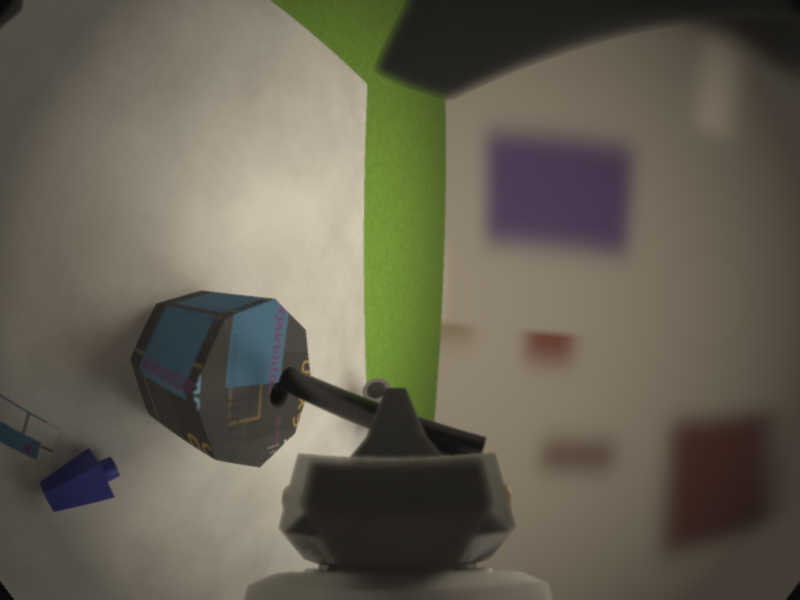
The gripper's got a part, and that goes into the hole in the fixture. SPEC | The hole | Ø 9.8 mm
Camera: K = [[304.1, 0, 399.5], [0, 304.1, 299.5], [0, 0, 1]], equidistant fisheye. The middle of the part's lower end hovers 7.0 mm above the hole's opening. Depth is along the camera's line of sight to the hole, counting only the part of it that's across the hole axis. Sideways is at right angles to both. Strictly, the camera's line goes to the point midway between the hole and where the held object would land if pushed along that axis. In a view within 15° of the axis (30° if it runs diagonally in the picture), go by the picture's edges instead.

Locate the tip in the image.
[287, 378]

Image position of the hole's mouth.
[279, 394]

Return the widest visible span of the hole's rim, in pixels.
24

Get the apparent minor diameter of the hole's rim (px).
15

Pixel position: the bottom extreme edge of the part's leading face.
[282, 390]

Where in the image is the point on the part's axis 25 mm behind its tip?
[344, 404]

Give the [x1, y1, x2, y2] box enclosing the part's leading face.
[278, 366, 295, 390]

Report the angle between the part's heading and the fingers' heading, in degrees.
65

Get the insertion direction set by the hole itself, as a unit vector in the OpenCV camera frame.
[-0.95, -0.08, 0.29]

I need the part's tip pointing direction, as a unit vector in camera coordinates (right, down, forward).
[-0.91, -0.21, 0.35]

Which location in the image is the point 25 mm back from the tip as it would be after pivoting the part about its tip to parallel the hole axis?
[348, 393]

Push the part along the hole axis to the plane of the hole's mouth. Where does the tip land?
[273, 374]

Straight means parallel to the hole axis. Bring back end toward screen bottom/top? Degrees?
Toward screen top, 9°

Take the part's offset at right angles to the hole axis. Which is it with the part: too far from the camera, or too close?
Too close to the camera, 7 mm.

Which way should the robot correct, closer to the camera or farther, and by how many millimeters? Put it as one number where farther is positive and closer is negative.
+7 mm
